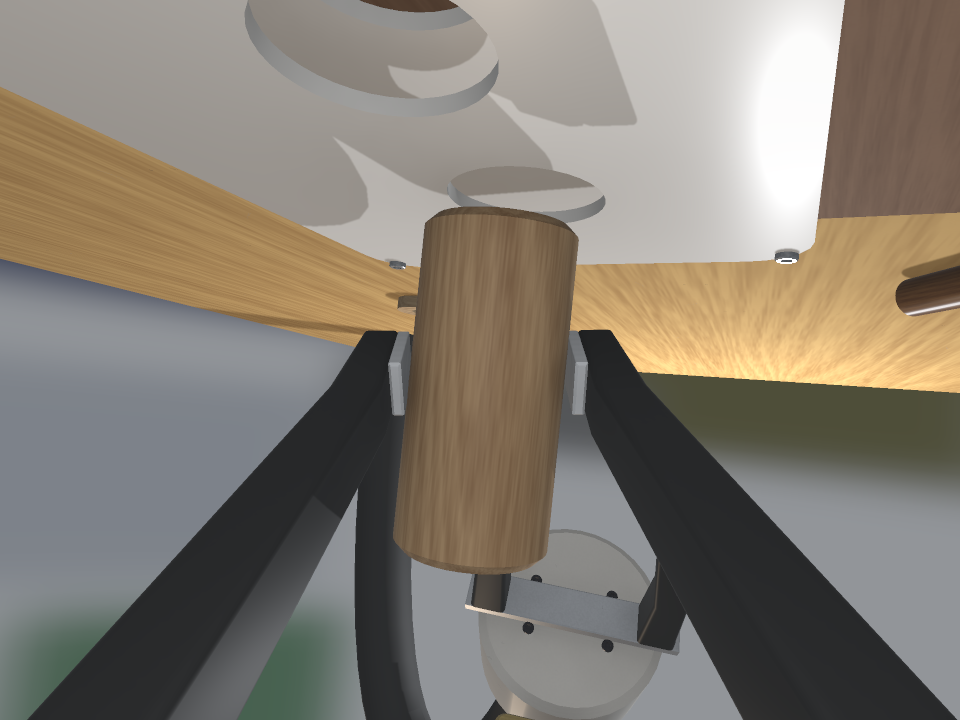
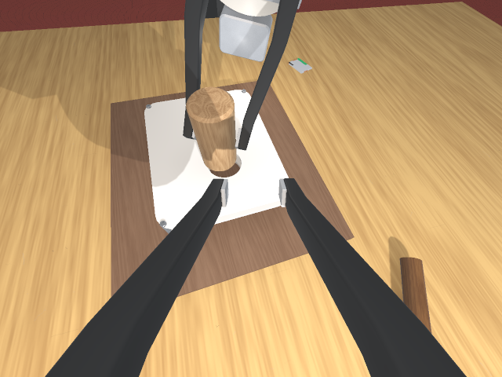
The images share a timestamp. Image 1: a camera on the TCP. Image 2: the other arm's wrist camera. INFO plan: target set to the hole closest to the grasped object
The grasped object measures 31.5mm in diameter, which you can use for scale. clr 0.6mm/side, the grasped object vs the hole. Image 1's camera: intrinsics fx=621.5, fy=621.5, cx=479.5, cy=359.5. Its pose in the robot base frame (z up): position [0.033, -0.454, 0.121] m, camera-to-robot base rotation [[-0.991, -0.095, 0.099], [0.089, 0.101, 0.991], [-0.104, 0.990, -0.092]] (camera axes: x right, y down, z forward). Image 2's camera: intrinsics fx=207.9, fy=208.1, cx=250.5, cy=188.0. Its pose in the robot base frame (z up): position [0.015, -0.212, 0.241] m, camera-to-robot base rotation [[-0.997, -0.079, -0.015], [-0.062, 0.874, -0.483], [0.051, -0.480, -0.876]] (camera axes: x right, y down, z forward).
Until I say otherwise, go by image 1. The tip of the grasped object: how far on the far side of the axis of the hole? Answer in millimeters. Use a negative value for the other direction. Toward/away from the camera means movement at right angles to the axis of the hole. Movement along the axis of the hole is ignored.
-1.1

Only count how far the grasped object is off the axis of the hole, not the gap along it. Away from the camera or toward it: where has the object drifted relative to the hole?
Toward it

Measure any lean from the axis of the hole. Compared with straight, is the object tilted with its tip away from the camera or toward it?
It's tilted with its tip toward the camera.

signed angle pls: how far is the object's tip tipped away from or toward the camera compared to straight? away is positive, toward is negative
-5°

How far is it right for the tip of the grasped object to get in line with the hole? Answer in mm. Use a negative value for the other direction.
4.2
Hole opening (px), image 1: (525, 198)
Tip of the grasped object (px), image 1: (502, 224)
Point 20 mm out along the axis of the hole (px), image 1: (515, 293)
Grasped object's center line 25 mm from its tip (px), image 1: (490, 346)
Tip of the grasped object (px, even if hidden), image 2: (219, 157)
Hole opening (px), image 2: (224, 163)
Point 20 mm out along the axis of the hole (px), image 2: (223, 149)
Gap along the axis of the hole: 6.2 mm
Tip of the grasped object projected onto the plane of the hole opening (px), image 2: (220, 161)
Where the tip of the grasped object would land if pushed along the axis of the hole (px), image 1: (505, 195)

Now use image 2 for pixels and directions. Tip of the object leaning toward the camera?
No

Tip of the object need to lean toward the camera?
Yes
